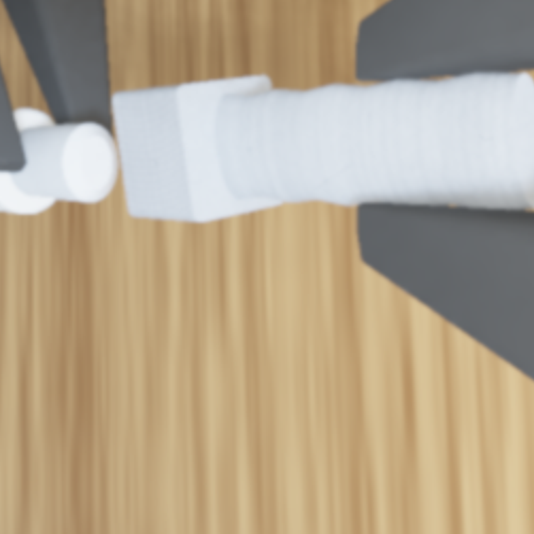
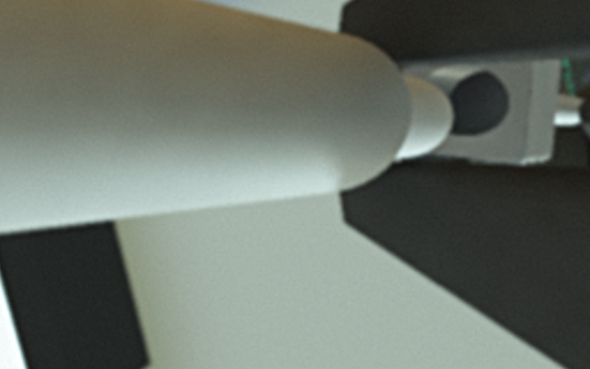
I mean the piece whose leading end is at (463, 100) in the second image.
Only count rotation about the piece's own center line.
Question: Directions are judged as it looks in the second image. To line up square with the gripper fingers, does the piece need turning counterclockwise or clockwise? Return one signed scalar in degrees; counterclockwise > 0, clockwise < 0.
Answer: 8

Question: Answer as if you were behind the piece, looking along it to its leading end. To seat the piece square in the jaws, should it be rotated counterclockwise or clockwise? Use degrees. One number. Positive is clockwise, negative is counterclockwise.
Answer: 8

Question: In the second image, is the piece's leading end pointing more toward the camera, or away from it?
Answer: toward

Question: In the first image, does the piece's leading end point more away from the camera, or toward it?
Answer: away
